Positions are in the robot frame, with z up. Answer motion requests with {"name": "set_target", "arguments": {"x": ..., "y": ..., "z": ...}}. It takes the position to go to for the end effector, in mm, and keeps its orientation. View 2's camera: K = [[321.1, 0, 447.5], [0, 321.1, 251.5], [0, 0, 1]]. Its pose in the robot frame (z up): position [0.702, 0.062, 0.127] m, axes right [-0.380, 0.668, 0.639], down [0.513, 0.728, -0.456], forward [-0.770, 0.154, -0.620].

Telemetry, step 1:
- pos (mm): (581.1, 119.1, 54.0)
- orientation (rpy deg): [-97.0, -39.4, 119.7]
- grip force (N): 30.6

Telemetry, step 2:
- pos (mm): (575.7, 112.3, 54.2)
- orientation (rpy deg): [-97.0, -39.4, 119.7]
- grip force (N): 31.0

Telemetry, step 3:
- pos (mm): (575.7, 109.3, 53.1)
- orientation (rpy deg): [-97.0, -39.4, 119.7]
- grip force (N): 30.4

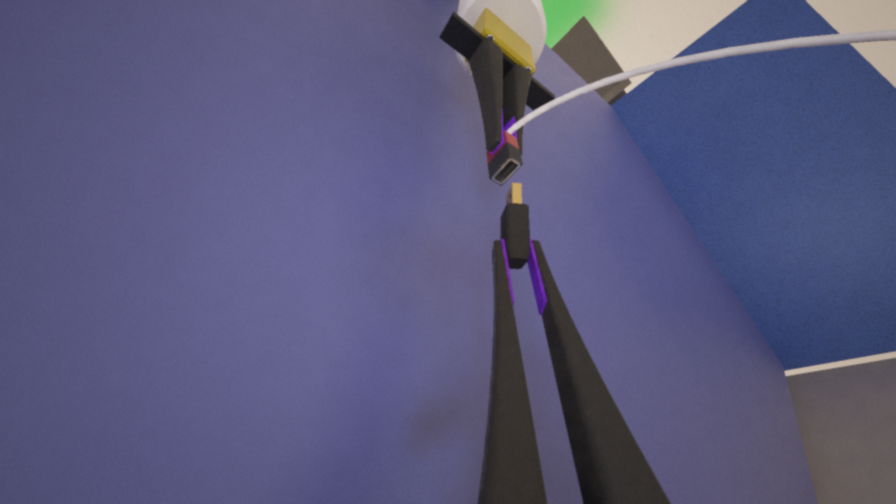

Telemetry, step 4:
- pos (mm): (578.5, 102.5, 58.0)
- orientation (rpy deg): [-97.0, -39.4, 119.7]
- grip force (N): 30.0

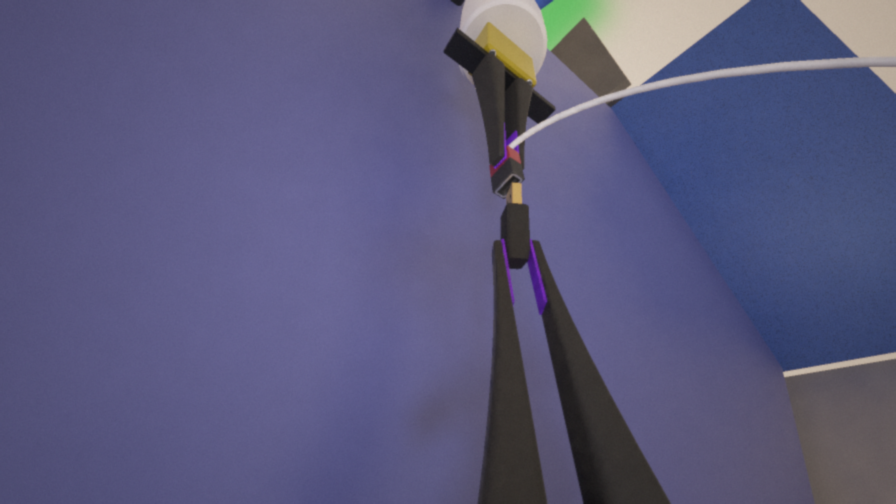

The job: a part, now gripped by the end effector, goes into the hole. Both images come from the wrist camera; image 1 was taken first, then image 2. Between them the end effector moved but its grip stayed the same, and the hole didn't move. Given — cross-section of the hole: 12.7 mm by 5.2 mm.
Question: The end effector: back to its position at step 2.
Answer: {"name": "set_target", "arguments": {"x": 575.7, "y": 112.3, "z": 54.2}}
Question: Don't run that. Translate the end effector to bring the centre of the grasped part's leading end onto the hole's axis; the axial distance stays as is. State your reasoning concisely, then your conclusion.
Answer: Now at (578.5, 102.5, 58.0)
Move by (-0.7, 2.1, -3.9)
x: 578.5 - 0.7 = 577.8
y: 102.5 + 2.1 = 104.6
z: 58.0 - 3.9 = 54.1
So: {"name": "set_target", "arguments": {"x": 577.8, "y": 104.6, "z": 54.1}}
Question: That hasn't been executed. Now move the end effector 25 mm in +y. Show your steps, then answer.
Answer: Now at (578.5, 102.5, 58.0)
Move by (0.0, 25.0, 0.0)
x: 578.5 + 0.0 = 578.5
y: 102.5 + 25.0 = 127.5
z: 58.0 + 0.0 = 58.0
So: {"name": "set_target", "arguments": {"x": 578.5, "y": 127.5, "z": 58.0}}
